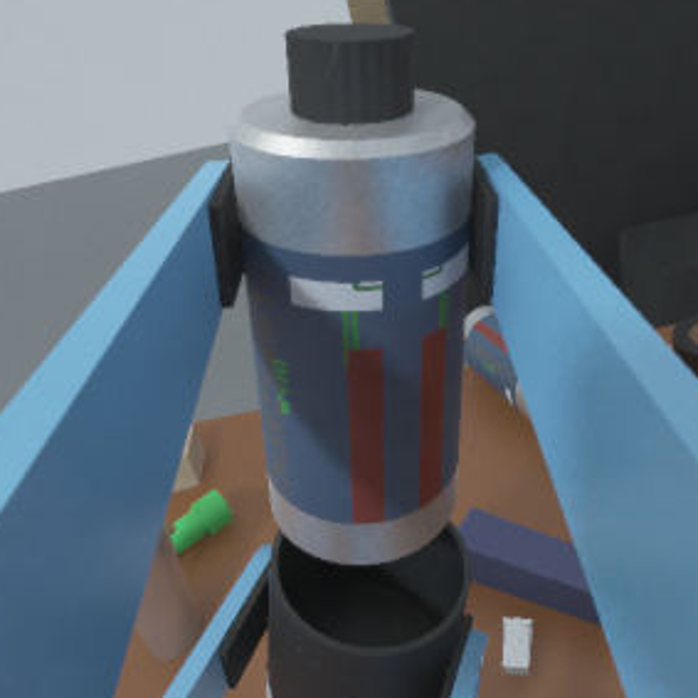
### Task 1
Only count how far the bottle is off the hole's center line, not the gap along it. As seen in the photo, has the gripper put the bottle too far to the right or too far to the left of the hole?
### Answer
It has put it too far to the left.
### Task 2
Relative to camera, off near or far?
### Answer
Far
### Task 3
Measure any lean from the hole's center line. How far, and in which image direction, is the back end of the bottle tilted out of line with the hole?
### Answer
6° to the left
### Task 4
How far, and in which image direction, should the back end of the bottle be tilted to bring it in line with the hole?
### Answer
6° to the right
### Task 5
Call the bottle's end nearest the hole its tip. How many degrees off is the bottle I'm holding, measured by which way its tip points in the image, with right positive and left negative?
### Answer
6°
